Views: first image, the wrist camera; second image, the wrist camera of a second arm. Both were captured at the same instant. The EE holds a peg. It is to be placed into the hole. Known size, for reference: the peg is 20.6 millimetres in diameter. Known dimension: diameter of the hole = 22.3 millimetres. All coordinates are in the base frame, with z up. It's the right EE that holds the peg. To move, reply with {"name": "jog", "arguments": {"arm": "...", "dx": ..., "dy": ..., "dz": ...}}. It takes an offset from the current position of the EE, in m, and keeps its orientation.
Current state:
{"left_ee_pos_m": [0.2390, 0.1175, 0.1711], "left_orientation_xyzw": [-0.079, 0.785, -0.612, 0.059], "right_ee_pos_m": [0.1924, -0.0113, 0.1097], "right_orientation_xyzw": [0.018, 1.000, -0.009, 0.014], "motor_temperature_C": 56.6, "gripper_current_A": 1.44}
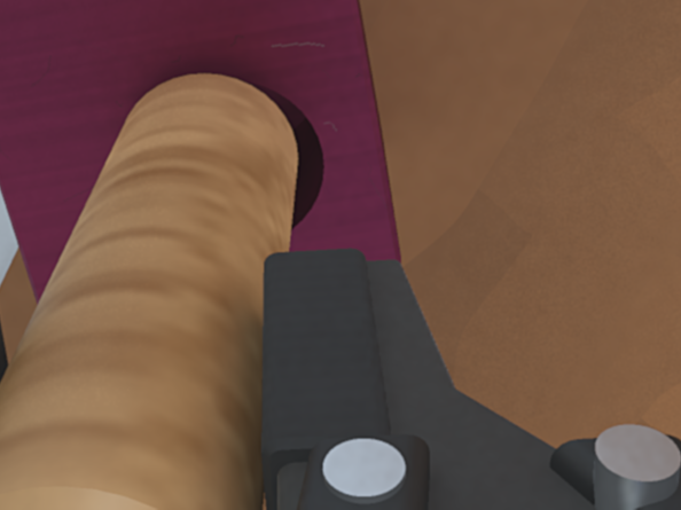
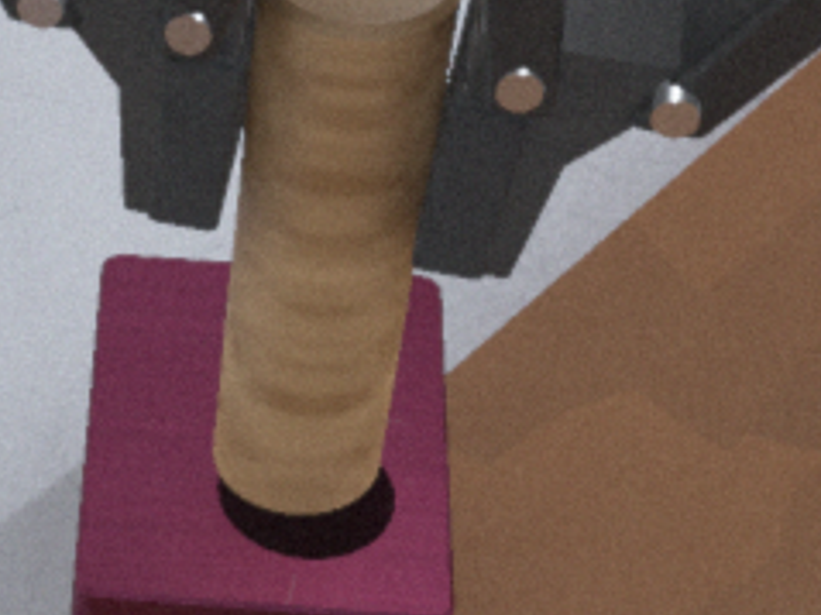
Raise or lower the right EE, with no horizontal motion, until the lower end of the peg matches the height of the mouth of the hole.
{"name": "jog", "arguments": {"arm": "right", "dx": 0.0000, "dy": 0.0000, "dz": -0.0022}}
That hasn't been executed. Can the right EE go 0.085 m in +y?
{"name": "jog", "arguments": {"arm": "right", "dx": 0.0000, "dy": 0.0850, "dz": 0.0000}}
